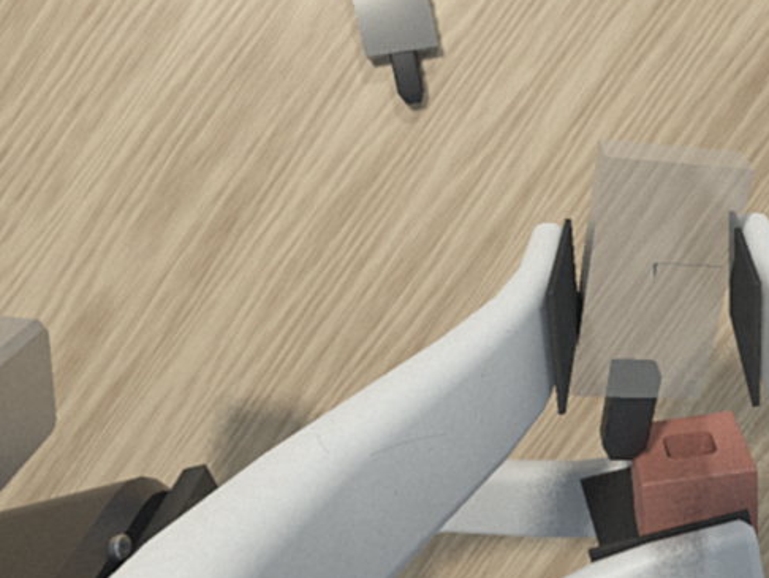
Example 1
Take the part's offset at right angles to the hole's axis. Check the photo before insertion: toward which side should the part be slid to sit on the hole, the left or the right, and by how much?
The right, 12.4 mm
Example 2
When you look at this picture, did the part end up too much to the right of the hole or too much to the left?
left
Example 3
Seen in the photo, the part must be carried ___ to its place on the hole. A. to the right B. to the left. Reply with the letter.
A
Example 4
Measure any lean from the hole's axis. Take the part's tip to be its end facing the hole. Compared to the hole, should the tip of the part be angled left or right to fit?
Right.
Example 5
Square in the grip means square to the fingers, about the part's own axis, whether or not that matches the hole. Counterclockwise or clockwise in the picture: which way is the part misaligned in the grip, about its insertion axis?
counterclockwise
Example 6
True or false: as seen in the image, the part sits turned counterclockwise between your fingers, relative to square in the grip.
True
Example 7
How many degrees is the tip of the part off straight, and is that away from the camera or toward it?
4.4°, away from the camera
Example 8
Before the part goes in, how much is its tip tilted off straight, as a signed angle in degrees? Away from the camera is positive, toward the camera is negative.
+4.4°
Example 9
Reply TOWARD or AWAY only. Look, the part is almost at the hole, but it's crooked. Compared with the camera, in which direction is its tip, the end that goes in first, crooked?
AWAY
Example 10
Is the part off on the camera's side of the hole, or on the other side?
the camera's side
